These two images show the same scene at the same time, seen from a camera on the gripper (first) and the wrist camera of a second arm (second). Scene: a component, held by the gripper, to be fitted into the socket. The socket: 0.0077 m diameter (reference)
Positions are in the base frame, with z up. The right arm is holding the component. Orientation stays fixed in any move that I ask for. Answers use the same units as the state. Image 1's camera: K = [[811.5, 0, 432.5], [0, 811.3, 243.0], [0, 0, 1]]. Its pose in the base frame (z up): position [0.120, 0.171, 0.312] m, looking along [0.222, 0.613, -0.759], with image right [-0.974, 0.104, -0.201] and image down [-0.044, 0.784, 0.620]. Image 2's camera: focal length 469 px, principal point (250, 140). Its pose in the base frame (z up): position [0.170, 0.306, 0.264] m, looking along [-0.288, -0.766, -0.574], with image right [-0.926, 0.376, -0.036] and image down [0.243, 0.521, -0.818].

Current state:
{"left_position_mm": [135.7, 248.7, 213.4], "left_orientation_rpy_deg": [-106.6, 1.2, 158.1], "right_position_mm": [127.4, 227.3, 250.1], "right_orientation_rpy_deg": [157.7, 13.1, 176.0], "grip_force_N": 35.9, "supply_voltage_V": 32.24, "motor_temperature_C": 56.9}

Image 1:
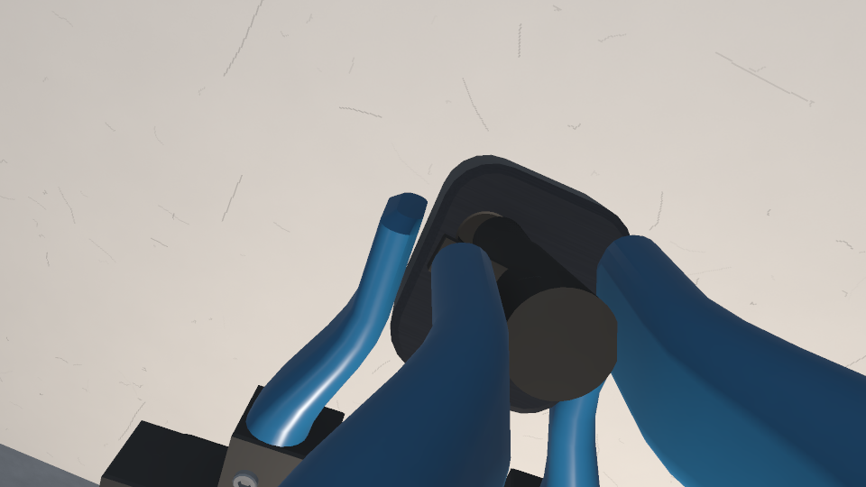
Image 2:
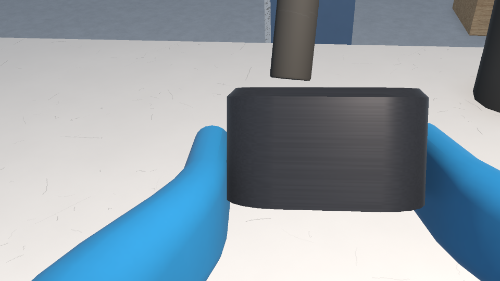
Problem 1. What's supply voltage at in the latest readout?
32.24 V

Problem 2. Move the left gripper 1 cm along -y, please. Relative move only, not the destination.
[0.0, -10.0, 0.0]

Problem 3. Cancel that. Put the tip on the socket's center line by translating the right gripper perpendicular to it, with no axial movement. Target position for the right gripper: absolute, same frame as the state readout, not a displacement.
[129.0, 227.4, 250.6]
